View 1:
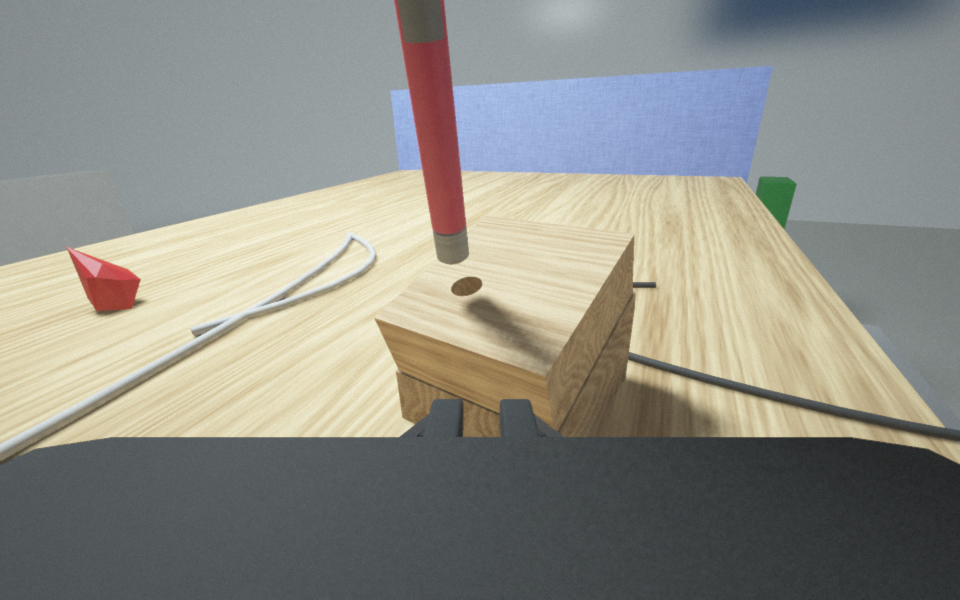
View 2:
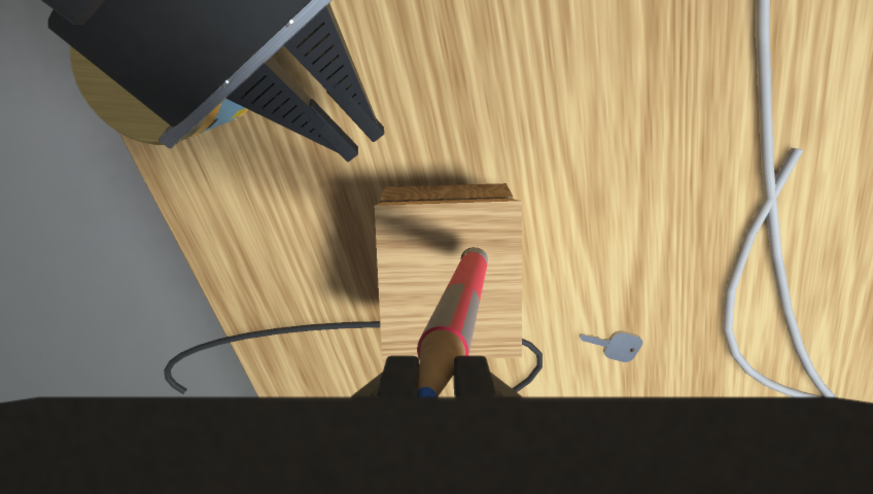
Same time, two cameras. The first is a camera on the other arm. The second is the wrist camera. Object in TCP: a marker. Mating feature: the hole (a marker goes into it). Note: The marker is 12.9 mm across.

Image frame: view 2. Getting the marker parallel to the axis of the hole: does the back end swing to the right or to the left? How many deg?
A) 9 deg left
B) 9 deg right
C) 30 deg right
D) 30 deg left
B
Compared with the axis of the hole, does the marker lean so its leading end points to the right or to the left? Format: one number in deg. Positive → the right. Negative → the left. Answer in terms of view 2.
9
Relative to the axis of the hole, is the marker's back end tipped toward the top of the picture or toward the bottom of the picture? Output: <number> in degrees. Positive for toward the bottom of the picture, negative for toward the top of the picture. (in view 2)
1
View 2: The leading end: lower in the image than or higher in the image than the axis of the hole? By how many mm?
3.2 mm higher
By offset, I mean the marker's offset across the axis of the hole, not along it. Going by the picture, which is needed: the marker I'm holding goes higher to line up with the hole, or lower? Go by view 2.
lower
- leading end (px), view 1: [453, 256]
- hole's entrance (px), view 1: [466, 286]
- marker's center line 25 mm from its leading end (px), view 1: [445, 199]
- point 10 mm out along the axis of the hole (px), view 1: [461, 266]
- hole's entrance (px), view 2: [473, 259]
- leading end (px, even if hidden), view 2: [475, 259]
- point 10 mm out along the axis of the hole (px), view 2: [474, 263]
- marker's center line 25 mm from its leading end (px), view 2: [471, 270]
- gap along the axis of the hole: 17.2 mm
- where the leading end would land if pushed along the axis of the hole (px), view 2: [472, 253]
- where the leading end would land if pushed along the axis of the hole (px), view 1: [462, 290]
